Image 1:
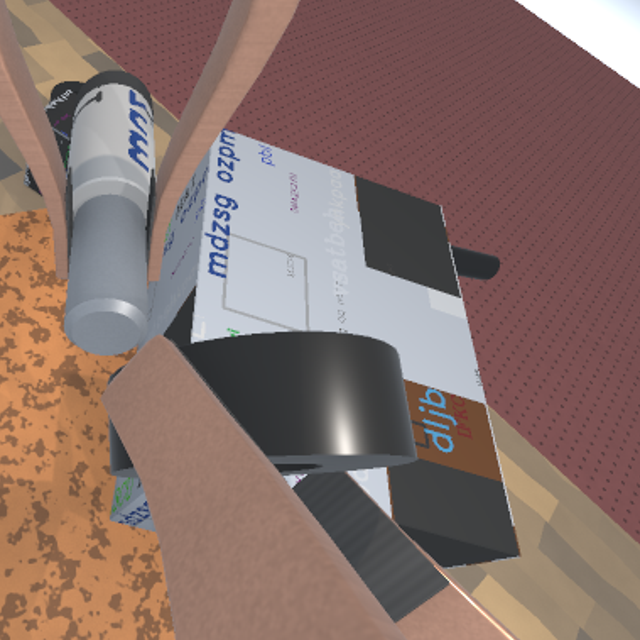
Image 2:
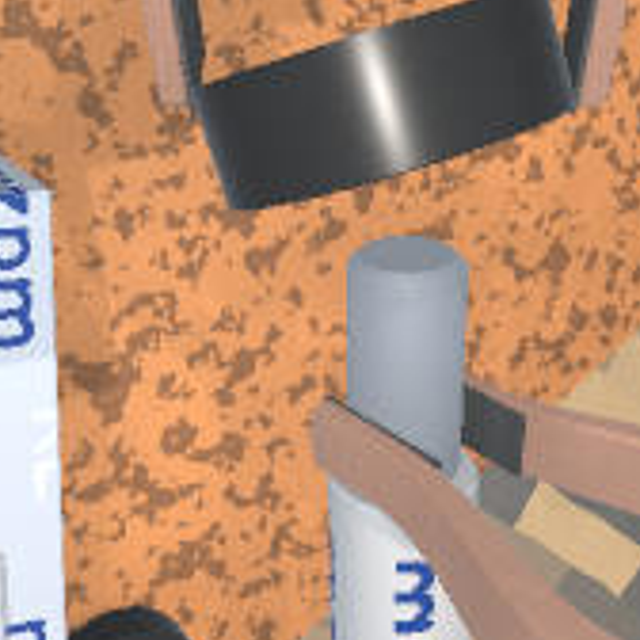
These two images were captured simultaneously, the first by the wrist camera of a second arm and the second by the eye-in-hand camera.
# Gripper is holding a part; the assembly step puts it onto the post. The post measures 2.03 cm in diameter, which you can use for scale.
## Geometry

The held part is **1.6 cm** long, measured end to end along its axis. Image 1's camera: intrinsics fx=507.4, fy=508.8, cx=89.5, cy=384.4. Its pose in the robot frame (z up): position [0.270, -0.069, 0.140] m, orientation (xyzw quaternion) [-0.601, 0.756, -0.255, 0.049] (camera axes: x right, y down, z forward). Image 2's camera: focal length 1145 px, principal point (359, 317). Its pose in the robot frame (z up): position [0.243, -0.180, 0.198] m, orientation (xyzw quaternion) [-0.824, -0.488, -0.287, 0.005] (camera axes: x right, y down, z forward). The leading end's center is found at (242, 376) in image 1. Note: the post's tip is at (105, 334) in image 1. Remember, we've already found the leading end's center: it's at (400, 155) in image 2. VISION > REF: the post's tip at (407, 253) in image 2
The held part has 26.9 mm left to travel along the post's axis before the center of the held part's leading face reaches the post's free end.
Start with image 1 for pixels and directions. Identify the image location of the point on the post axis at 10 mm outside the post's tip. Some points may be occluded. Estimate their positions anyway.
(104, 368)
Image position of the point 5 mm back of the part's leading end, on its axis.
(245, 405)
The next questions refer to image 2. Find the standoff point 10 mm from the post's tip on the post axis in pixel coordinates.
(408, 196)
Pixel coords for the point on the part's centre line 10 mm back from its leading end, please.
(377, 80)
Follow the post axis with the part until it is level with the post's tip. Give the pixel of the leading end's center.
(397, 341)
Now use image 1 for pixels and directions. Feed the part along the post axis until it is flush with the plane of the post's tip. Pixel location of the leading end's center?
(225, 267)
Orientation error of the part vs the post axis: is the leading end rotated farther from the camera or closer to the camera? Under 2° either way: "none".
Closer
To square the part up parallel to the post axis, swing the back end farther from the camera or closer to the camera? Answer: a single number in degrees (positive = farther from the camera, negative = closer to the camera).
-21
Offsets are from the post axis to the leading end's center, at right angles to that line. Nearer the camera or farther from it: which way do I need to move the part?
Farther from it.
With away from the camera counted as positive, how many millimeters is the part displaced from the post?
-18.3 mm
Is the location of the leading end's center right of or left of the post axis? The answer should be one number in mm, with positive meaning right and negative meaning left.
26.6
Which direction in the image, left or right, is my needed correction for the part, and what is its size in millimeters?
Left, 26.6 mm
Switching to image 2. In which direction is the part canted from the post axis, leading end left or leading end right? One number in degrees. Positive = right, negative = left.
17
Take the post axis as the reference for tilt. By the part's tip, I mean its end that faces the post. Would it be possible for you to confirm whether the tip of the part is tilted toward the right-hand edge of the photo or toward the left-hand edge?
It is tilted toward the right-hand edge.
